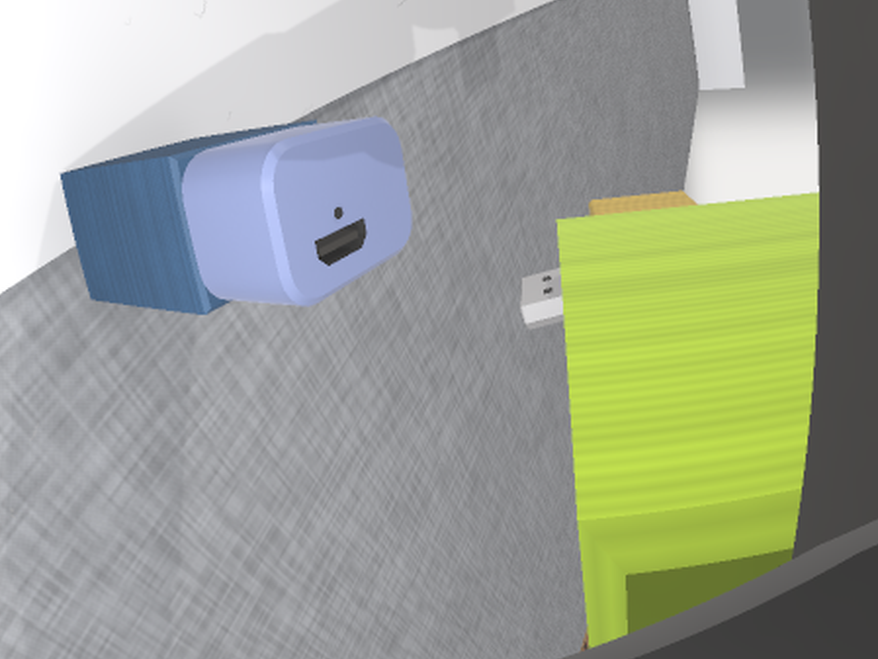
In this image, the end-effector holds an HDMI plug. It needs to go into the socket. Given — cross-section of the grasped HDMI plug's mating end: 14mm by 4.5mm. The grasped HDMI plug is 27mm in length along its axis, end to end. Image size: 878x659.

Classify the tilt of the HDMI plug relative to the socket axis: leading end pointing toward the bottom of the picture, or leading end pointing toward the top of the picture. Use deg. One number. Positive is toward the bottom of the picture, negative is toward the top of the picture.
15
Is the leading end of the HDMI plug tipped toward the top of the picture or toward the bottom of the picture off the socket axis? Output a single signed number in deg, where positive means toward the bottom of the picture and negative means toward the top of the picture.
15
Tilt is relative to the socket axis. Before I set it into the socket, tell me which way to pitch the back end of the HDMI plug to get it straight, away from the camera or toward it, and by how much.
Toward the camera by 17°
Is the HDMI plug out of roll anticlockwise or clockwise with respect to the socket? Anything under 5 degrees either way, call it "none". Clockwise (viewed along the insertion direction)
none
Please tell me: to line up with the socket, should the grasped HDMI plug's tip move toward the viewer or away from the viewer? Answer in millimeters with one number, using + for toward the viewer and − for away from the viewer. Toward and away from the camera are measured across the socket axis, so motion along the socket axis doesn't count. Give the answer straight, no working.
3.1
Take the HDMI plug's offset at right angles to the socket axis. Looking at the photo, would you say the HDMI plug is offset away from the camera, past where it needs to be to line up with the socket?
Yes
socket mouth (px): (343, 242)
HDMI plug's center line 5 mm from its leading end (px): (555, 296)
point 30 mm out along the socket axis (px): (502, 242)
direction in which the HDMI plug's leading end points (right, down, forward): [-0.96, 0.26, 0.06]
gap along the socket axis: 32.5 mm
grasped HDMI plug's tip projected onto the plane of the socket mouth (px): (352, 297)
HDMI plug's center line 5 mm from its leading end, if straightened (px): (555, 305)
